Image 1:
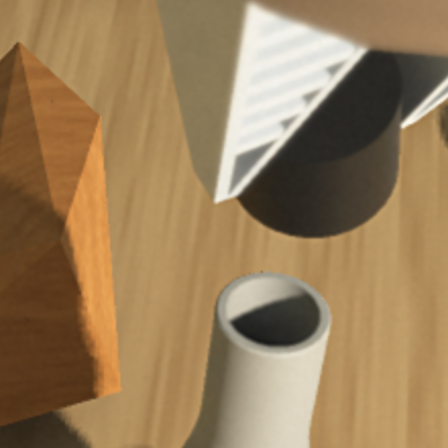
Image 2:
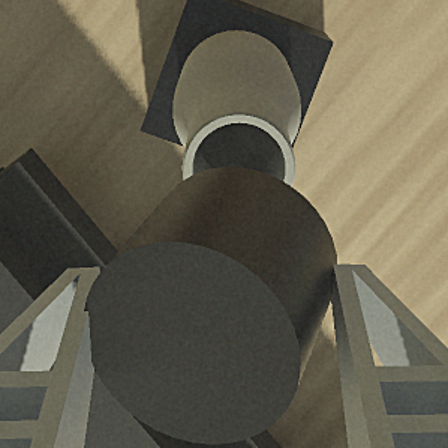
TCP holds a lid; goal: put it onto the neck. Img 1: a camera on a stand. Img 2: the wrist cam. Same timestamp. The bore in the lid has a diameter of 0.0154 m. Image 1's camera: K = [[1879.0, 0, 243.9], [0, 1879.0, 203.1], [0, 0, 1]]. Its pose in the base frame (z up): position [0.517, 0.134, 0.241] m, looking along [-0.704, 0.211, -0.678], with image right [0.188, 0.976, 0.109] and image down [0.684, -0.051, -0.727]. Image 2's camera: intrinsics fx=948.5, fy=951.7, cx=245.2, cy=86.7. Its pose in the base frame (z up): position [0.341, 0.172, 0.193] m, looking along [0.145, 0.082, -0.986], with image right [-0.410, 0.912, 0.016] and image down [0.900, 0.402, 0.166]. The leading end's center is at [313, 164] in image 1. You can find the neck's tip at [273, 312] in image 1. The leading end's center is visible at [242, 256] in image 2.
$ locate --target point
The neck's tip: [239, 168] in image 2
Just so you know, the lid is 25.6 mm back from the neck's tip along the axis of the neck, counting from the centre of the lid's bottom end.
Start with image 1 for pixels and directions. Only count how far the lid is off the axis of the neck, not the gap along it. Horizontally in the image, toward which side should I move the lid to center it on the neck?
The left.
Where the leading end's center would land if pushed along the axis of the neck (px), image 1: [284, 323]
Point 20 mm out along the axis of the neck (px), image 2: [240, 217]
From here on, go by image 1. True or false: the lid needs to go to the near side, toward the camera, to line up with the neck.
False
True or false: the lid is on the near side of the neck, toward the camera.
True
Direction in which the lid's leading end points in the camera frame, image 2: [0.28, -0.31, 0.91]
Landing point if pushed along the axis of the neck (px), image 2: [240, 185]
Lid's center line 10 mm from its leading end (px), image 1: [311, 115]
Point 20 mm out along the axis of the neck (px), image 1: [294, 190]
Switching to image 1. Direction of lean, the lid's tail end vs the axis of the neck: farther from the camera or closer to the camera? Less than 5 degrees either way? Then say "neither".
Closer
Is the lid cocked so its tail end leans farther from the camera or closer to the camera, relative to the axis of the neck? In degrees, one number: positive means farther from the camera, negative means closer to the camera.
-18
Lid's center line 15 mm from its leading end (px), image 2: [191, 340]
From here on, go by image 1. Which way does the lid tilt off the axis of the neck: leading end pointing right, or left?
Right
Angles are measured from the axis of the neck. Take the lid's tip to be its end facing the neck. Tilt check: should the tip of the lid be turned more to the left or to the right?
left
